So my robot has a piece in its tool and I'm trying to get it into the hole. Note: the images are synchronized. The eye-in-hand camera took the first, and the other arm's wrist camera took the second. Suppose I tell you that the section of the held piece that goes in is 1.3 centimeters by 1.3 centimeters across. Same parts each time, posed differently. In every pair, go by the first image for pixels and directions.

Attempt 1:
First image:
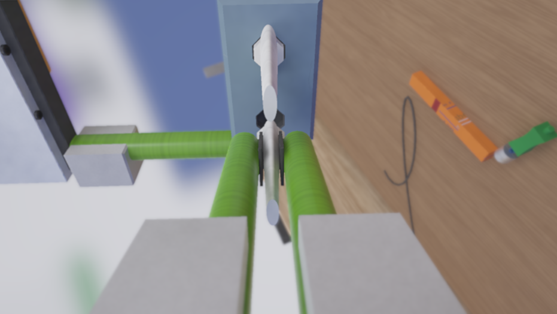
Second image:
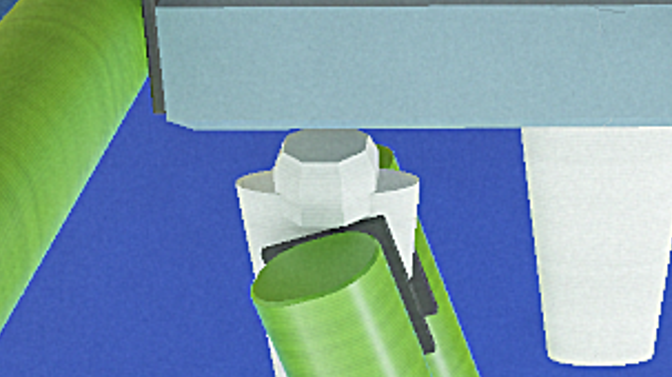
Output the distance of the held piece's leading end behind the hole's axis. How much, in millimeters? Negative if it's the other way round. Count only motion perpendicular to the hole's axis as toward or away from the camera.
0.0
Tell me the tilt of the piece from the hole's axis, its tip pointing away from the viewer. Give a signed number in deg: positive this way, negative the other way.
0
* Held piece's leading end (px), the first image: (270, 134)
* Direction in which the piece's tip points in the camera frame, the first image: [-0.02, -0.62, 0.78]

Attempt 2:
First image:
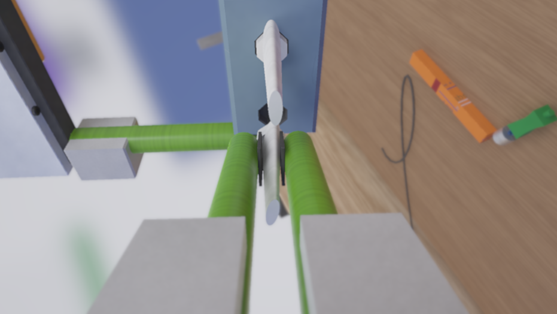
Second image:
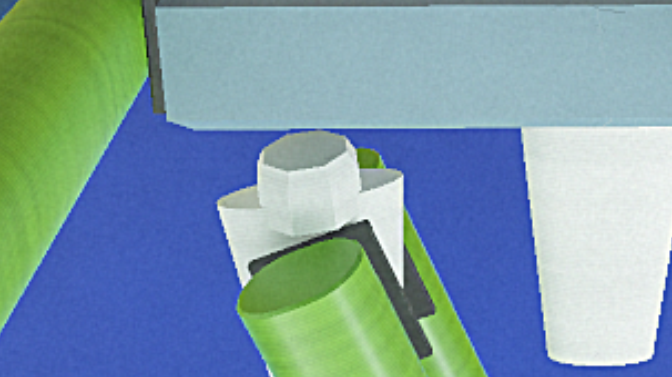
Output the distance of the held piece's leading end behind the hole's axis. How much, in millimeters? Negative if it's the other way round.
2.5
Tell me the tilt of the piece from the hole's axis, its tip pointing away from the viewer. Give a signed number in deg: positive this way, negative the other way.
5
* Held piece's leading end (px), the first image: (270, 134)
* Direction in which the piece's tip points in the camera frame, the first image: [-0.02, -0.62, 0.78]

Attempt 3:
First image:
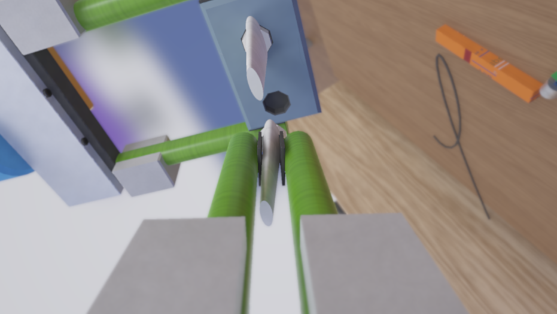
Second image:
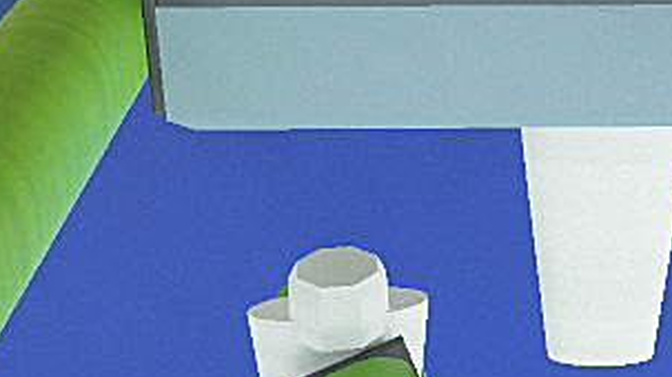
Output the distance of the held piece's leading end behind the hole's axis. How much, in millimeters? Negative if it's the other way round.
-0.4
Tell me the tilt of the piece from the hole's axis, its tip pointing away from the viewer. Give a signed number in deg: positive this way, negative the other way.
-1
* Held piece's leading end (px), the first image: (273, 133)
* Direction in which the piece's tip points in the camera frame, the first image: [0.05, -0.64, 0.77]

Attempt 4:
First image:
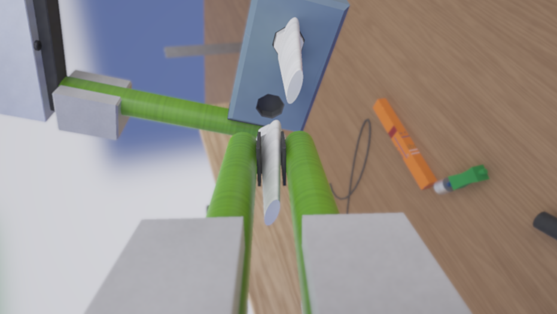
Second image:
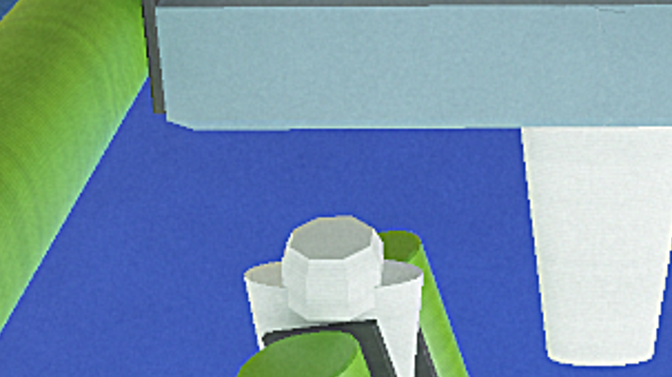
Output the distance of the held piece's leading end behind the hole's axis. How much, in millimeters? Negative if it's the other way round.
-0.1
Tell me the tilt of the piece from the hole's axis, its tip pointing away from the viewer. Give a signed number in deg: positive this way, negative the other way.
0
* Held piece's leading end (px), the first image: (270, 134)
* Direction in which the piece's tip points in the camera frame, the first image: [-0.01, -0.62, 0.78]

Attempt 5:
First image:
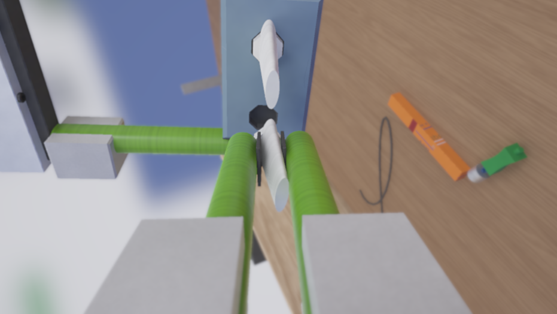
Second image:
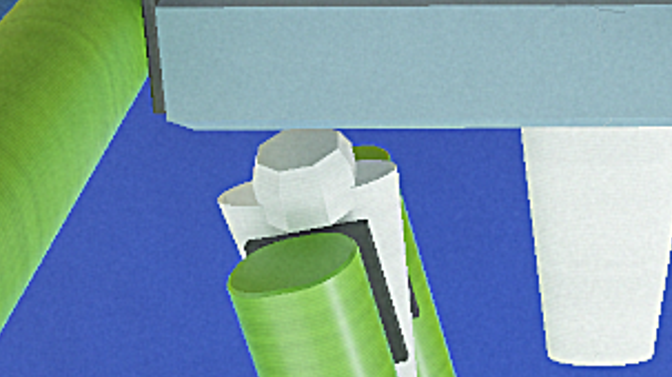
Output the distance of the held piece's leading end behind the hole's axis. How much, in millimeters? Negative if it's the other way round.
4.0
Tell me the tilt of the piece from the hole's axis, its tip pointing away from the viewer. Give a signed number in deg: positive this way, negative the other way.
8
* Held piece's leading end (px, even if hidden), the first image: (266, 138)
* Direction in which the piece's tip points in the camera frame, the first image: [-0.13, -0.45, 0.89]

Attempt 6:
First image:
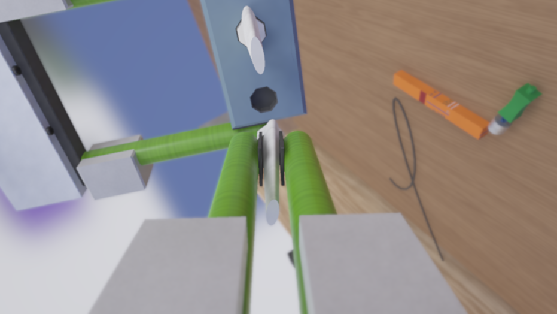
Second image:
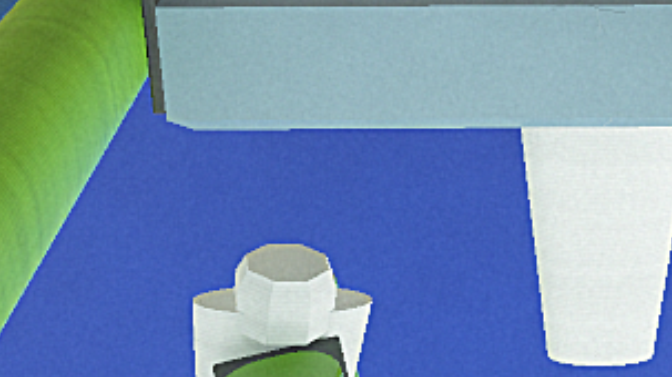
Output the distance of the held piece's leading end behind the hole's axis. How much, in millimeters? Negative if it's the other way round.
6.0
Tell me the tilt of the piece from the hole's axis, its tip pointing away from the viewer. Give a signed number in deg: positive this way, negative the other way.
-7
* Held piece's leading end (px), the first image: (270, 134)
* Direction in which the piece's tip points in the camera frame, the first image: [-0.02, -0.62, 0.78]
